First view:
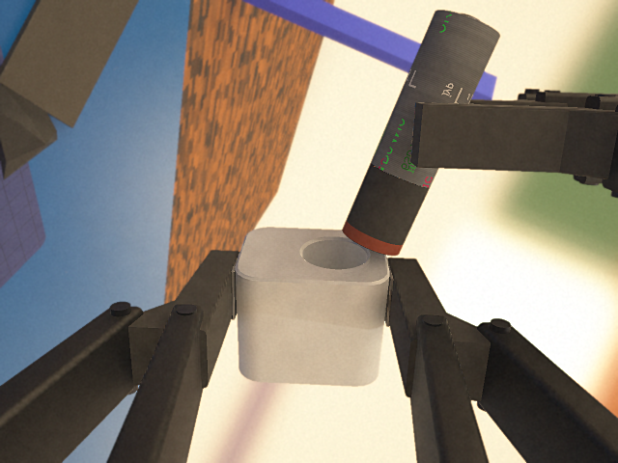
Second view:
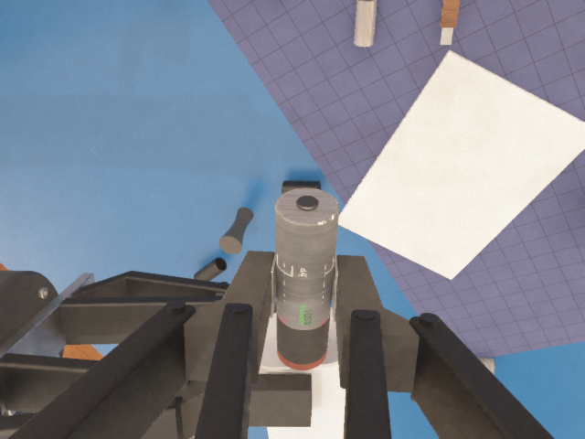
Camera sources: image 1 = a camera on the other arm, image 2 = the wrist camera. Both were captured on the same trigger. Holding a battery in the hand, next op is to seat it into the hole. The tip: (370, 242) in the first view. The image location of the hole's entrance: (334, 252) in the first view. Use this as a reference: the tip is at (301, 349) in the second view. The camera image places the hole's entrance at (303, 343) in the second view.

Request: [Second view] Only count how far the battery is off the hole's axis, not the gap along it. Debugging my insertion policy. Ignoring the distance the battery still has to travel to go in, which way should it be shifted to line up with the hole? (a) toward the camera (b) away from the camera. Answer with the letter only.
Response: b

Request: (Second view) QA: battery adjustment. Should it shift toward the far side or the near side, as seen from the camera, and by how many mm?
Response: Far side, 10 mm
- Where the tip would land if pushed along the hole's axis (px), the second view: (303, 358)

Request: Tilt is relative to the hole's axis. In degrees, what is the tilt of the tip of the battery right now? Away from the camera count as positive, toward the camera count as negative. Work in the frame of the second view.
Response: +20.5°

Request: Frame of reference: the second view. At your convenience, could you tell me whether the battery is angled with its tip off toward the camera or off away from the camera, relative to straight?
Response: Away
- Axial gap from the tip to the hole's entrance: 4 mm
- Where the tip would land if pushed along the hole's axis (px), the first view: (369, 252)
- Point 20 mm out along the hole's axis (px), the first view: (338, 189)

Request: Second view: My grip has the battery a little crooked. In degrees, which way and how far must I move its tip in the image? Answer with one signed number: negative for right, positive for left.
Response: -6.2°
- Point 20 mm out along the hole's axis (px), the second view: (297, 296)
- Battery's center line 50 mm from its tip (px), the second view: (305, 245)
